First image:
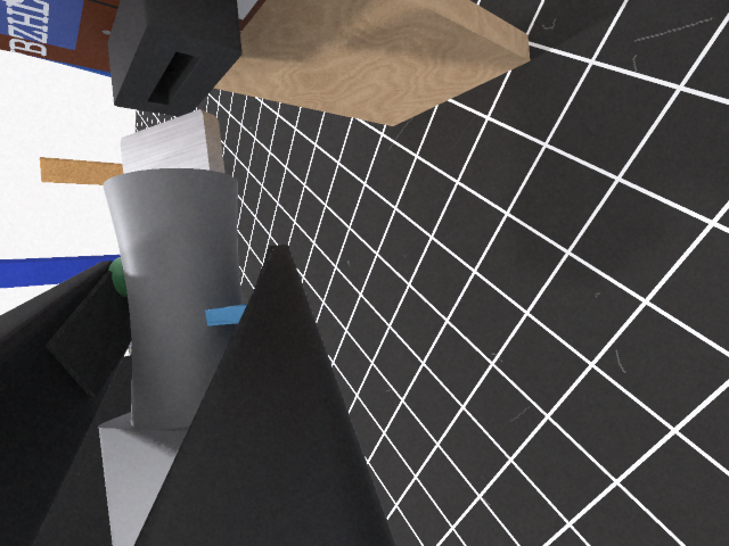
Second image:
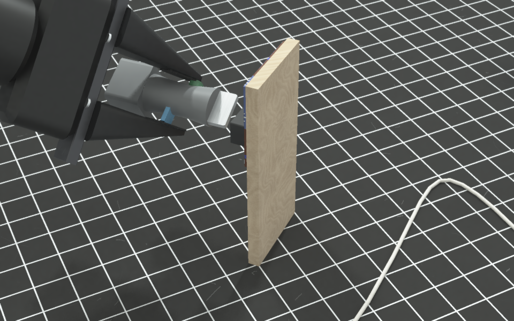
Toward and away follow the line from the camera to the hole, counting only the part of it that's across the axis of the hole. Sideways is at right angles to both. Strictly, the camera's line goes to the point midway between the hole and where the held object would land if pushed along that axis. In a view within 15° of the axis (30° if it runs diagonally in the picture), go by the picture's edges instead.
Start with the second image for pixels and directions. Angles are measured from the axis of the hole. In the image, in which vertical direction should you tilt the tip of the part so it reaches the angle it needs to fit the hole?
Down
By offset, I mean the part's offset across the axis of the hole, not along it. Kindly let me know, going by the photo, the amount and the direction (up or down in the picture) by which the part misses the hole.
Up, 1.9 mm
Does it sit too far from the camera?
Yes.
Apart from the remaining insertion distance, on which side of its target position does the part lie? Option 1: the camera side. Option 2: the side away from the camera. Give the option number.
2
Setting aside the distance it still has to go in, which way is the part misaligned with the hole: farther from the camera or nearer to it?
Farther
